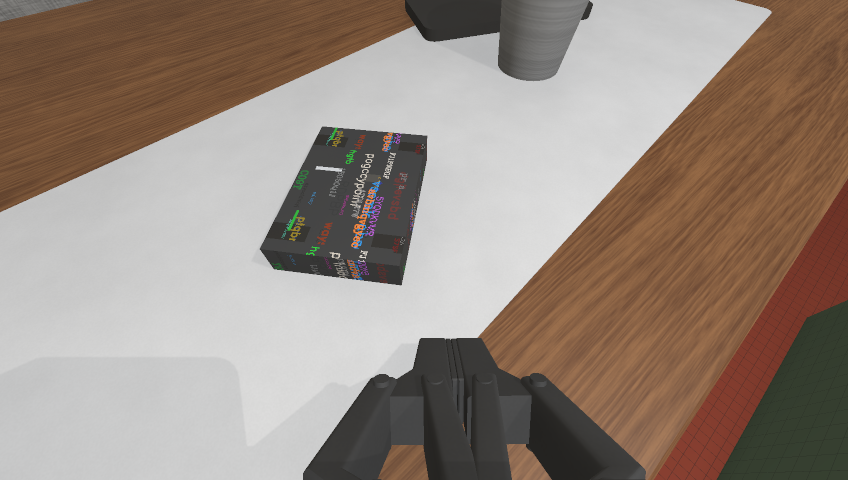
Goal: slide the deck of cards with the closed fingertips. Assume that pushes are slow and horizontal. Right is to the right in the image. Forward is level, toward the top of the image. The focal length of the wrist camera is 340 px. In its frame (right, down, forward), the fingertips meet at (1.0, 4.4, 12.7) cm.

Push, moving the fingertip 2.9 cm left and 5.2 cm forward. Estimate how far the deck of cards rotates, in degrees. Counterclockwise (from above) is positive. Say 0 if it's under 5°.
0

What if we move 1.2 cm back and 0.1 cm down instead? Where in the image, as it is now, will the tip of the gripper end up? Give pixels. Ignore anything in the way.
(451, 392)

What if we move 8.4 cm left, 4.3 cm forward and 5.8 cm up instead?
(182, 159)
